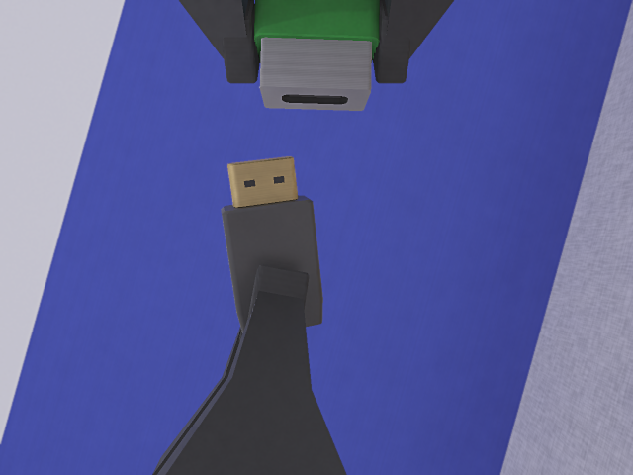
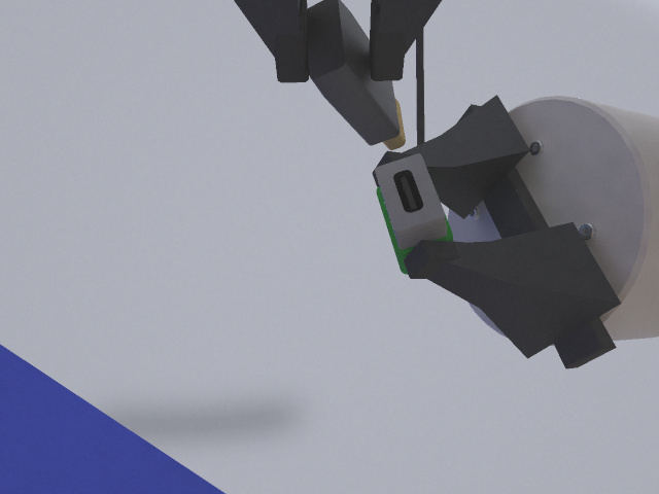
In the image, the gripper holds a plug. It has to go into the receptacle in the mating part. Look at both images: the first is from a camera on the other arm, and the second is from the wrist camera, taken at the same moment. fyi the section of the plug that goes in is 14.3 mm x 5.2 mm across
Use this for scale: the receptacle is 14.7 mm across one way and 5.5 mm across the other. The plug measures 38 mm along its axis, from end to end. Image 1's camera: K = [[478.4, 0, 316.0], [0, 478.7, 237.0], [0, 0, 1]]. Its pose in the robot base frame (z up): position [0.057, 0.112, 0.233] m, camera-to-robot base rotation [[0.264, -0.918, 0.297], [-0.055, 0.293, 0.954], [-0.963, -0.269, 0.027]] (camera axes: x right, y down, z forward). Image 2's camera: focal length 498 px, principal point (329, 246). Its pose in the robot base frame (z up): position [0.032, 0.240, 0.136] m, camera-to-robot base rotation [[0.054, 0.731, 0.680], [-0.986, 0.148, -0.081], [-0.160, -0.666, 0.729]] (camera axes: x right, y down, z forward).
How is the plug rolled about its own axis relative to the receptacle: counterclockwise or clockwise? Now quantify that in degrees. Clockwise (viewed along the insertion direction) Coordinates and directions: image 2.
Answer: 10° clockwise
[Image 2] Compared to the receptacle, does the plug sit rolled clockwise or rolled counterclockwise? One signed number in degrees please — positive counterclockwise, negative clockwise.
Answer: -10
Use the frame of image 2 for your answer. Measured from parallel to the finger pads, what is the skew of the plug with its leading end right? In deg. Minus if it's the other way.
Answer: 27
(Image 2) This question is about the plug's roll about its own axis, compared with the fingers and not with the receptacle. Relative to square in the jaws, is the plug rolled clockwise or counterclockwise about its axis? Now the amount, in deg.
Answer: 5° counterclockwise
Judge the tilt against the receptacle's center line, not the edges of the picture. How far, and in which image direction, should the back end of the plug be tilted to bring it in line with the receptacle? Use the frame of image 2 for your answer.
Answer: 15° to the right
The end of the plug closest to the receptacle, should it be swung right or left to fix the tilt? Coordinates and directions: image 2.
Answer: It should be swung left.
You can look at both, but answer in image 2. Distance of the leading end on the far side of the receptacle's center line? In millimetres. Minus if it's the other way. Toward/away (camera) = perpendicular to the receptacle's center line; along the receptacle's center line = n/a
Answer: 11.6
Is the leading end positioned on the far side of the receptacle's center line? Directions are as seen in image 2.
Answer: yes
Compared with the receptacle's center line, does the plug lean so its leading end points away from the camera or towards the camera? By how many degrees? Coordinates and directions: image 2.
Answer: 10° away
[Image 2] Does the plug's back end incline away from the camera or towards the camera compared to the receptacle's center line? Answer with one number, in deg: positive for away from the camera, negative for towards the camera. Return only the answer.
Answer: -10
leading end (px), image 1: (260, 160)
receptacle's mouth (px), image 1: (314, 99)
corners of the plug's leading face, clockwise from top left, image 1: (226, 163), (290, 155), (294, 156), (227, 164)
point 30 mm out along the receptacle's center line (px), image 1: (311, 234)
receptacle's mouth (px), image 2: (408, 190)
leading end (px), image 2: (393, 125)
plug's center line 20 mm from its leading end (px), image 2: (362, 85)
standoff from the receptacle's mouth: 14.2 mm
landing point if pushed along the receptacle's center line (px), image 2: (401, 159)
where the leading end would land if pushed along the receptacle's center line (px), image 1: (262, 96)
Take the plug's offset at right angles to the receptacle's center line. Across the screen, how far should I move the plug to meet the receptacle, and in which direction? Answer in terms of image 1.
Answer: 11.6 mm to the right
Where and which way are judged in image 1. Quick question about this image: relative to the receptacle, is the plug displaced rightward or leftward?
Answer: It's displaced leftward.
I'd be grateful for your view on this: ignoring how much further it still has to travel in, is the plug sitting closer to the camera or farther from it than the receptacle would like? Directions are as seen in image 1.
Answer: closer
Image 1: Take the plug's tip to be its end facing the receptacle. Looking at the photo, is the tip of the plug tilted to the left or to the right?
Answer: To the left.
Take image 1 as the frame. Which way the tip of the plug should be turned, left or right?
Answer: It should be turned to the right.
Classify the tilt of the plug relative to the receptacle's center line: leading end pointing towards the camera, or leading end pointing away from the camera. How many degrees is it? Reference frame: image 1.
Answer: 16° towards
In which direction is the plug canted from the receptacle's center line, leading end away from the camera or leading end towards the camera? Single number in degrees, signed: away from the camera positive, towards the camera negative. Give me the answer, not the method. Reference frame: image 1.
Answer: -16
